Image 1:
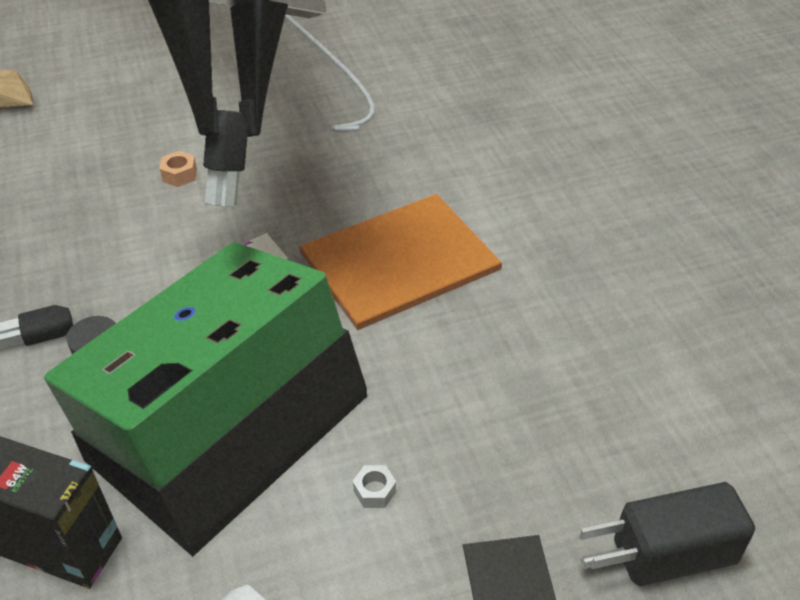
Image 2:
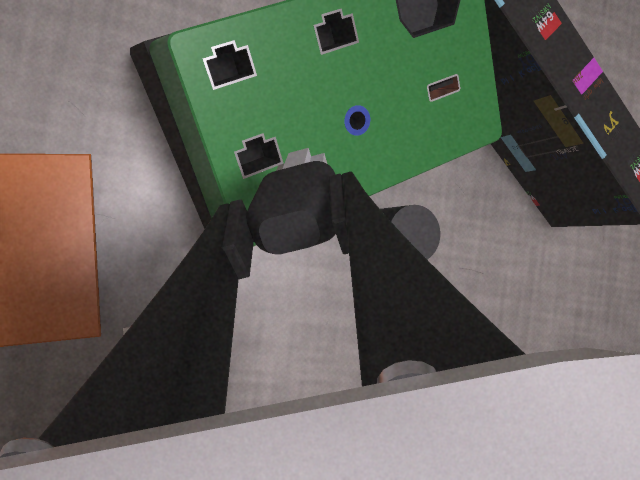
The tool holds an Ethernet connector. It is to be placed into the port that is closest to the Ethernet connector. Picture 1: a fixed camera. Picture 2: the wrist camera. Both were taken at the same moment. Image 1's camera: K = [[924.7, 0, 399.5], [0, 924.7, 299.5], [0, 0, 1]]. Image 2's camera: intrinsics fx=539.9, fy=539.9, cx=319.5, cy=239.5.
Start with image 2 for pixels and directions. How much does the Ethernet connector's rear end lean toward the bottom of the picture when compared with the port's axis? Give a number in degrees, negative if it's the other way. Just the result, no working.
+17
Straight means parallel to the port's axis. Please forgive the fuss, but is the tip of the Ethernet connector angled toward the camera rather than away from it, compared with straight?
No
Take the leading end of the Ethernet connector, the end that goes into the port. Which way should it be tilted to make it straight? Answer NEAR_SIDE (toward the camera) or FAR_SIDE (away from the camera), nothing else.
NEAR_SIDE
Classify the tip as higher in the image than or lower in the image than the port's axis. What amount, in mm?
Higher, 0.6 mm
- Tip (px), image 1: (220,204)
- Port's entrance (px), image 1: (245,269)
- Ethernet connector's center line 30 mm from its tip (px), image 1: (226,133)
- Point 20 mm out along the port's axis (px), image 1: (230,232)
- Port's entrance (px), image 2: (259,157)
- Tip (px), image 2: (305,171)
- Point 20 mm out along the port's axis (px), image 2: (284,166)
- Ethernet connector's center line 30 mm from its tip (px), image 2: (294,215)
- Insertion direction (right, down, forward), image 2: [-0.43, -0.25, 0.87]
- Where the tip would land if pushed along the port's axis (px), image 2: (258,155)
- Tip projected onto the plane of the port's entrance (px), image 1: (246,270)
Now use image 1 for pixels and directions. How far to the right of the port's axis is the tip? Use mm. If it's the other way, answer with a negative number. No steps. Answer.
+0.4
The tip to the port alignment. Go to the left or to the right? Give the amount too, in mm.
Left, 0.4 mm
